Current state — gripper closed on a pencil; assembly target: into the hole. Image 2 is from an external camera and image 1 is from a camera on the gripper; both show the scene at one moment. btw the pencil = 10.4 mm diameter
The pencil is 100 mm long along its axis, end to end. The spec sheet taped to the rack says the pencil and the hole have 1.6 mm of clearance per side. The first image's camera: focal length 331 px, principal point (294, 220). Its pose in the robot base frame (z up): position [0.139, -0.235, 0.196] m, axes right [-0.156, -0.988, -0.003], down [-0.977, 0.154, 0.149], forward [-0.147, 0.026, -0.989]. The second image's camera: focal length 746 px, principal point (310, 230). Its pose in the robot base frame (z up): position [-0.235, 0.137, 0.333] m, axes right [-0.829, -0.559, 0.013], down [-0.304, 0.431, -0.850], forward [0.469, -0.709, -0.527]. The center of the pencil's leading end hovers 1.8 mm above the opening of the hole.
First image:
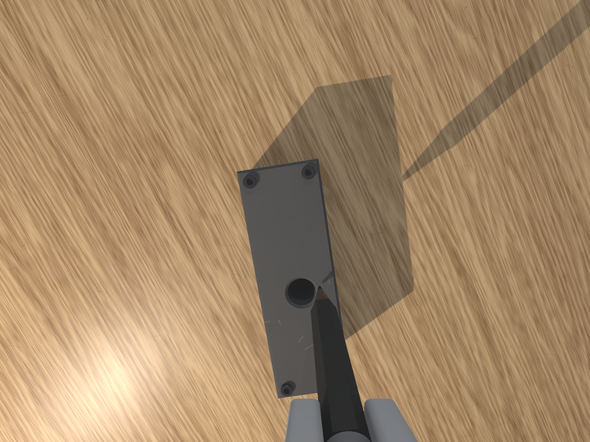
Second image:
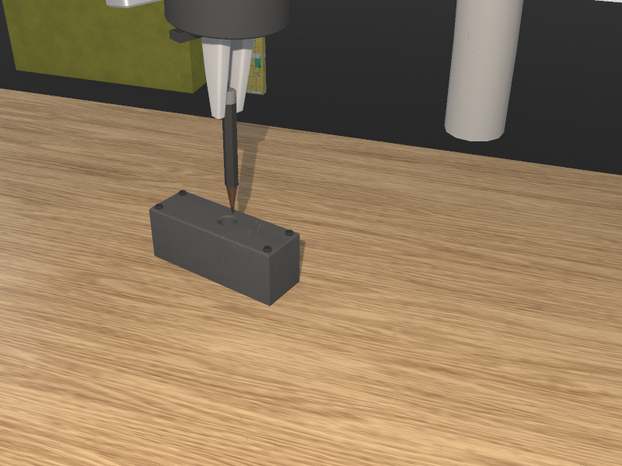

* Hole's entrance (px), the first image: (301, 292)
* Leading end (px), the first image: (319, 286)
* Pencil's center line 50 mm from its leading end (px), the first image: (329, 344)
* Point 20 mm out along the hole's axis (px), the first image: (302, 310)
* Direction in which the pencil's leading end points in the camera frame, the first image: [0.01, -0.17, 0.98]
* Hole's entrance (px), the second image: (227, 220)
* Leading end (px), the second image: (232, 212)
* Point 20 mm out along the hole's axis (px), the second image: (226, 197)
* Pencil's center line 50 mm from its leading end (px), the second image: (230, 153)
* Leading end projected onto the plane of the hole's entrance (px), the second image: (232, 214)
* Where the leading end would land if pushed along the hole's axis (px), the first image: (319, 285)
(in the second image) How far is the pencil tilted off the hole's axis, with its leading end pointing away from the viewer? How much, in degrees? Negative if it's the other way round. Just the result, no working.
1
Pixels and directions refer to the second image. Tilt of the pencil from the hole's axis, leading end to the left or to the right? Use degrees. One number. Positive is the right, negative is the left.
-1
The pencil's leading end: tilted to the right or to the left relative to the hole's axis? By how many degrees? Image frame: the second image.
Left, 1°
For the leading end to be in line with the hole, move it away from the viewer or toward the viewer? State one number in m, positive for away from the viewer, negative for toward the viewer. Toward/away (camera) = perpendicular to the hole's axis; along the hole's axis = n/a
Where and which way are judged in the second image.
-0.008
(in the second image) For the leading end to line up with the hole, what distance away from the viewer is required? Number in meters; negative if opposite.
-0.008
